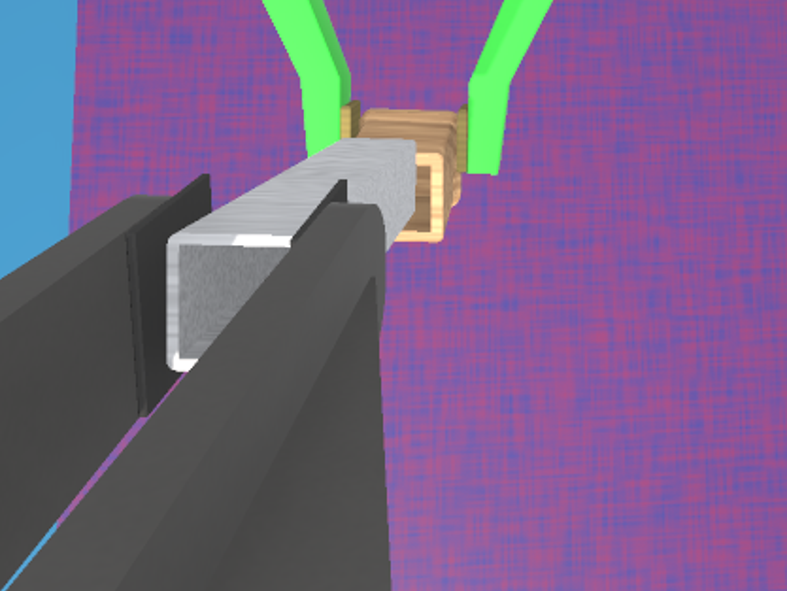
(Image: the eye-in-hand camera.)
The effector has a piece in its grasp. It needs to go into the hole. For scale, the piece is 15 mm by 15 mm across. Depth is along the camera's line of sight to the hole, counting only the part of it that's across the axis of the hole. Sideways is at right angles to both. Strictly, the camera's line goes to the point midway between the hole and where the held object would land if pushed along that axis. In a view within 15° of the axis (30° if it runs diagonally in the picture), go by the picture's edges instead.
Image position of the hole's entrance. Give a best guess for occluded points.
(394, 198)

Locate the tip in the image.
(377, 176)

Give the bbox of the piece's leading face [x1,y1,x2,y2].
[338, 137, 416, 214]

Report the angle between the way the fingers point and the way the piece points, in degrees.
9°

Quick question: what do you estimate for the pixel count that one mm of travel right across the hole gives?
4.6

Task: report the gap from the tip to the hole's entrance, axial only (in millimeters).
16.0 mm

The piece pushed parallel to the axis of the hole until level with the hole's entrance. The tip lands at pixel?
(391, 148)

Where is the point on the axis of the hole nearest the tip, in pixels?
(381, 229)

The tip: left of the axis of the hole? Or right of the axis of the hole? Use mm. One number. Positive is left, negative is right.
5.0

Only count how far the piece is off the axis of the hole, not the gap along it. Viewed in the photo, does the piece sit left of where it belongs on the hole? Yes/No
Yes

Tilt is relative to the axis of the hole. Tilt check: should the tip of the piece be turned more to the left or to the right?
left

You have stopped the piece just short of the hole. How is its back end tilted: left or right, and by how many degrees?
Left, 5°

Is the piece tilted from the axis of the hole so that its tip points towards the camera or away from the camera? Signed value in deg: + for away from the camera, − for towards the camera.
12

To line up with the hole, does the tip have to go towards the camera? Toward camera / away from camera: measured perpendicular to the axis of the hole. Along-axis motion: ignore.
no

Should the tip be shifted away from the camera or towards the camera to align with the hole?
away
